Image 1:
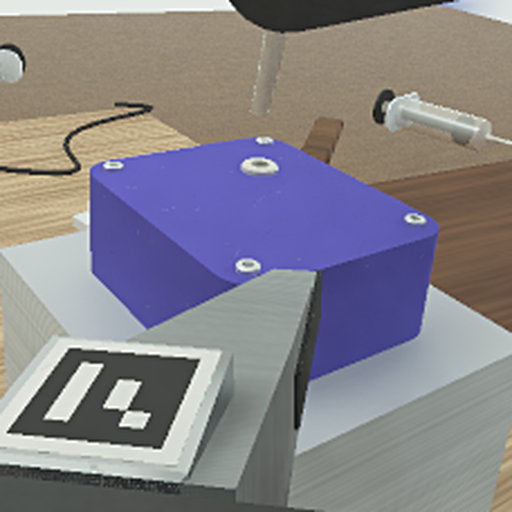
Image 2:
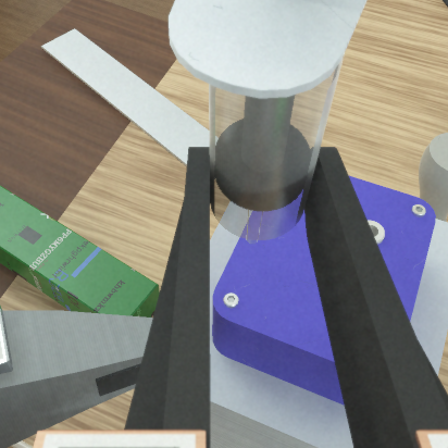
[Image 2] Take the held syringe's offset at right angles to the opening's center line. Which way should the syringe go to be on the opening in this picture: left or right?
right
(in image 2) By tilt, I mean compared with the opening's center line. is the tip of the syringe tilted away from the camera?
yes
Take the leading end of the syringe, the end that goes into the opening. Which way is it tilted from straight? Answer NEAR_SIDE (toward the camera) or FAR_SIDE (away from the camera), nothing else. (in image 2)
FAR_SIDE
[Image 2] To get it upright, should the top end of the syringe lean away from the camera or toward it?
away
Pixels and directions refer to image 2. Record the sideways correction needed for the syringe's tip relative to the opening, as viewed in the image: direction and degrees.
Right, 2°
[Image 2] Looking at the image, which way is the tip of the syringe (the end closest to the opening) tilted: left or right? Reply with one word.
left
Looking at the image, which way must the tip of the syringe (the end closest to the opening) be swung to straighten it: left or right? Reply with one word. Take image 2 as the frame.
right
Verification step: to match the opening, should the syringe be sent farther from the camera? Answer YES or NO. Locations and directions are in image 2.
YES
